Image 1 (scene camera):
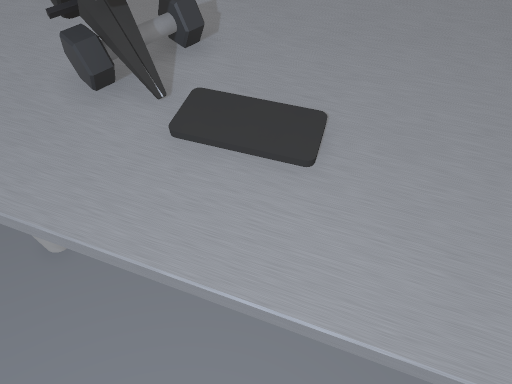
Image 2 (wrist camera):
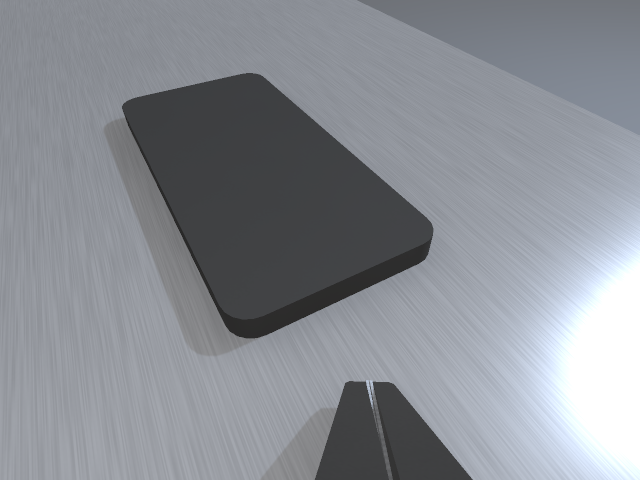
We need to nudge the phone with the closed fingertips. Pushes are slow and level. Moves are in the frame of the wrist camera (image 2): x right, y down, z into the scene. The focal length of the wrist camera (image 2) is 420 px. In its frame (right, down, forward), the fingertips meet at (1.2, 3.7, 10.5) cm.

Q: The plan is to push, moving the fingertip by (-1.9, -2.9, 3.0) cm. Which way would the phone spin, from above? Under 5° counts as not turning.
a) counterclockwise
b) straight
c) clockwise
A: b
